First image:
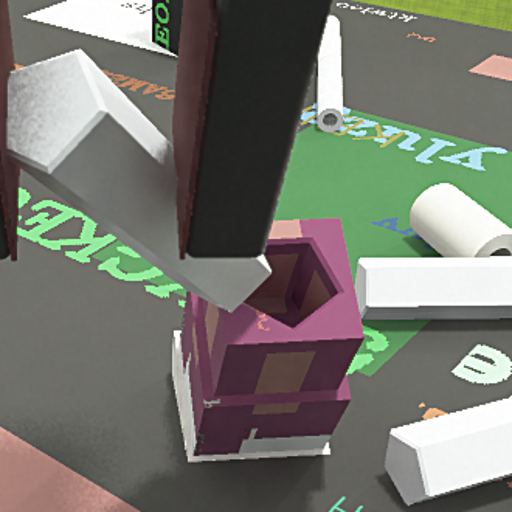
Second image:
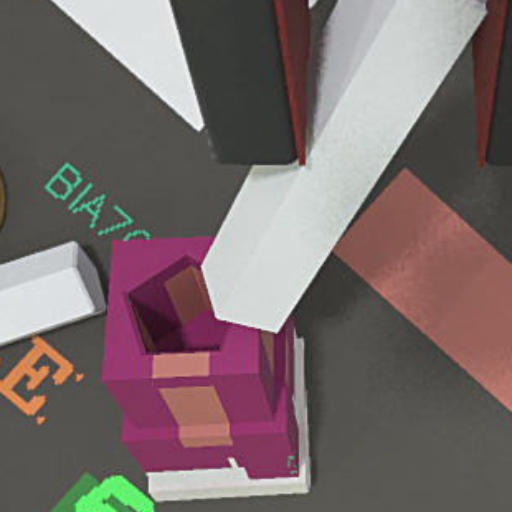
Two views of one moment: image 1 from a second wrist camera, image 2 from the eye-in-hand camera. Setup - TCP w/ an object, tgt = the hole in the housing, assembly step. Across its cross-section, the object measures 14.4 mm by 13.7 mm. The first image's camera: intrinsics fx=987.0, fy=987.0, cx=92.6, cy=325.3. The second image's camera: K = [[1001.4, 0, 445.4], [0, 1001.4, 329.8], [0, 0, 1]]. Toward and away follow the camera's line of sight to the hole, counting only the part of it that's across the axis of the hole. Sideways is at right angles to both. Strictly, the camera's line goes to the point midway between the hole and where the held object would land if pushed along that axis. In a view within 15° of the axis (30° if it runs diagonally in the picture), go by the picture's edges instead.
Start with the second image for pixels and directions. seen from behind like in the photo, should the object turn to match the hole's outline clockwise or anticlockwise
anticlockwise
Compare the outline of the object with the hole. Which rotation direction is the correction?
Counterclockwise
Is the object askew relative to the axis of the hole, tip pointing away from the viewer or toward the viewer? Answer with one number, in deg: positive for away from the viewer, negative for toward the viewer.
-1.4
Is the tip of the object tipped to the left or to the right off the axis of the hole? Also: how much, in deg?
28.5° left
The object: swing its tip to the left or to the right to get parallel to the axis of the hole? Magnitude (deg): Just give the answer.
28.5° right
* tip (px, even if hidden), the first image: [228, 269]
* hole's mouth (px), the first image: [285, 279]
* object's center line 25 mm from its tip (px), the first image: [169, 217]
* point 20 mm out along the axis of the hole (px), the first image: [307, 209]
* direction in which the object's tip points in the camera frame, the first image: [0.45, 0.24, 0.86]
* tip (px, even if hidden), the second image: [247, 293]
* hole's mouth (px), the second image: [183, 304]
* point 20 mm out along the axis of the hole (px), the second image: [154, 235]
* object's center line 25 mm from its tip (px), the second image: [313, 181]
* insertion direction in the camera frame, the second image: [-0.05, 0.43, 0.90]
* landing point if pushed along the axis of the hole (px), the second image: [250, 304]
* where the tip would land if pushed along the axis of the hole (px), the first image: [225, 279]
